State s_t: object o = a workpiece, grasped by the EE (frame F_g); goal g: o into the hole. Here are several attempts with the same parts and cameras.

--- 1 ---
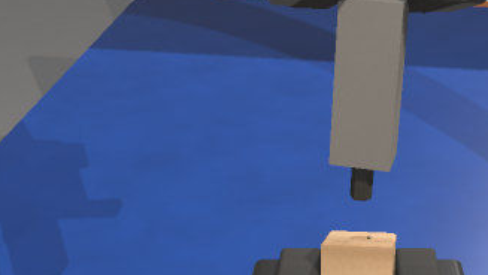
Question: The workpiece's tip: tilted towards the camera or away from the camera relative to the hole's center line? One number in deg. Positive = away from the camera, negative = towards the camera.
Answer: 15
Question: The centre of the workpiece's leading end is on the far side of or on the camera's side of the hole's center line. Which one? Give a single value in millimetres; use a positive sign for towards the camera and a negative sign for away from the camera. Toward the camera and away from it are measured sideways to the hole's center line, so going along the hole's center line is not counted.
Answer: 0.1
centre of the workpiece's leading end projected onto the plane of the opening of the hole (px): [359, 237]
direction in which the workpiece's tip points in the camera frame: [-0.07, 0.94, 0.34]
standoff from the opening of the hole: 6.6 mm

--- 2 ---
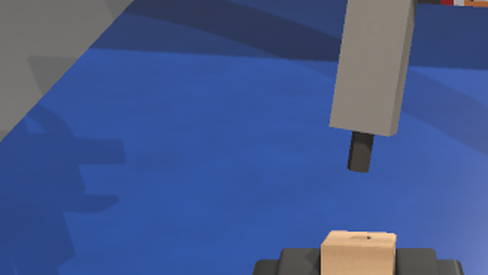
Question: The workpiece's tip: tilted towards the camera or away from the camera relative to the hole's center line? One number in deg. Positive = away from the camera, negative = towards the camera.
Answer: 2
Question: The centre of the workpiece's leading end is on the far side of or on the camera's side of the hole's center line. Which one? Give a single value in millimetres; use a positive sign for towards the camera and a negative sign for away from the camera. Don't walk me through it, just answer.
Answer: 1.5
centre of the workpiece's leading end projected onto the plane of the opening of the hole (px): [356, 238]
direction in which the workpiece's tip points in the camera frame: [-0.15, 0.98, 0.11]
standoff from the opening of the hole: 11.0 mm

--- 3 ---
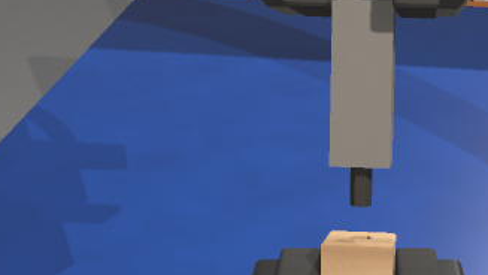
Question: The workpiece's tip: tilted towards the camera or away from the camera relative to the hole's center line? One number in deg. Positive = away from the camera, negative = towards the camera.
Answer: 0
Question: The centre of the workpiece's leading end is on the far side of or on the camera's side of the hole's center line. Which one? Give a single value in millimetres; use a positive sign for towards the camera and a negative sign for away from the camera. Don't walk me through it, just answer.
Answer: 0.0
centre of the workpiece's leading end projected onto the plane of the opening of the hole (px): [359, 237]
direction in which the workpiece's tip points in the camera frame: [-0.02, 1.00, 0.08]
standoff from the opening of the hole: 5.2 mm

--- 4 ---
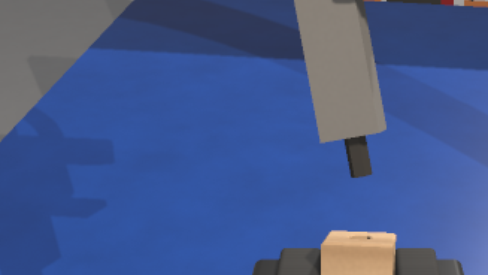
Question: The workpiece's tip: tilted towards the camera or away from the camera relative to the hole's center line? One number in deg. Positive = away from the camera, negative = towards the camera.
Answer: -1
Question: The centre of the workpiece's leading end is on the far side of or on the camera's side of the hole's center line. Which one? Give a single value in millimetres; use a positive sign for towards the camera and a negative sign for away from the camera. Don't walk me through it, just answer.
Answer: 0.0
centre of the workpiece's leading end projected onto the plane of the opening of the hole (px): [360, 237]
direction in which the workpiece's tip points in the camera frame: [0.18, 0.98, 0.06]
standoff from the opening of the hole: 10.0 mm

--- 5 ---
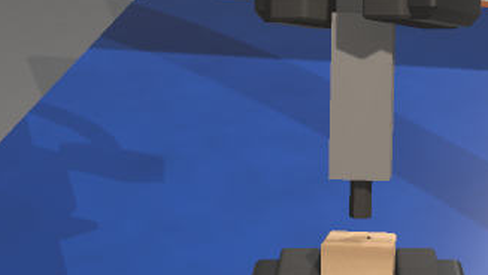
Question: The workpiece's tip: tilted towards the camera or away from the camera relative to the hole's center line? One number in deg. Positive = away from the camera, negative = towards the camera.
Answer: 0
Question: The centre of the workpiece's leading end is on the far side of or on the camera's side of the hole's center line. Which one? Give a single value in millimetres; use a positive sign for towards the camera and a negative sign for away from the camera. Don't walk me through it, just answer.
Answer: 0.0
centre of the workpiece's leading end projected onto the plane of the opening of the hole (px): [359, 237]
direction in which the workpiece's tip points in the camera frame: [-0.02, 1.00, 0.08]
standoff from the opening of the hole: 3.2 mm

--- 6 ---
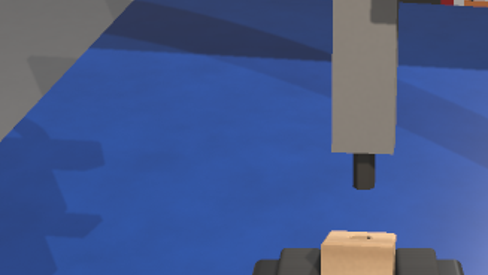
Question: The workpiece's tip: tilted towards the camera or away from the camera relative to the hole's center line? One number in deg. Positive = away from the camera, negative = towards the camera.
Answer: 8
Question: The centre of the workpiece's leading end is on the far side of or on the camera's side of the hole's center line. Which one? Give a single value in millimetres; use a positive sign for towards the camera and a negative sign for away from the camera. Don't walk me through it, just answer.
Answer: 1.1
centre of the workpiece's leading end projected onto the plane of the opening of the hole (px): [362, 238]
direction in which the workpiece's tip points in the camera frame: [-0.02, 0.97, 0.22]
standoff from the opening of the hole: 8.3 mm

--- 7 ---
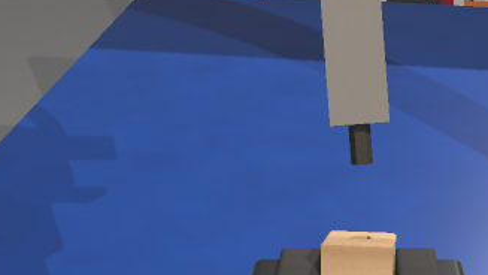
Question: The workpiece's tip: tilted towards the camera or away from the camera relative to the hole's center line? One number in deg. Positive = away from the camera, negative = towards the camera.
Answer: -3
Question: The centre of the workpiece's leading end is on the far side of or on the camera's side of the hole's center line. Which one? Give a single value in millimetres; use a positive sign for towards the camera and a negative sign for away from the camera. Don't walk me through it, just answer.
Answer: -2.1
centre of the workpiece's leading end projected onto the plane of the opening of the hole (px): [360, 234]
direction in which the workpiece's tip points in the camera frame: [0.07, 1.00, 0.03]
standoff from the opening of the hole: 11.7 mm

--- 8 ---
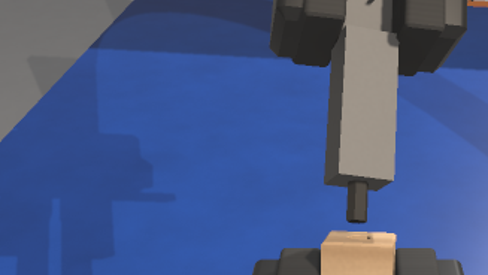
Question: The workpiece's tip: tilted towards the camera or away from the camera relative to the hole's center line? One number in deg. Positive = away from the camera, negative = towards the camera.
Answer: -21
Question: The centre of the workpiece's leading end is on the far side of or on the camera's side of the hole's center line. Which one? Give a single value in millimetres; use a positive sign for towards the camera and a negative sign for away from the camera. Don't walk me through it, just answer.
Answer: -0.8
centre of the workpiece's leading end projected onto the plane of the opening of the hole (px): [356, 236]
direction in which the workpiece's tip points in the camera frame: [-0.05, 0.96, -0.28]
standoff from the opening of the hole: 2.4 mm
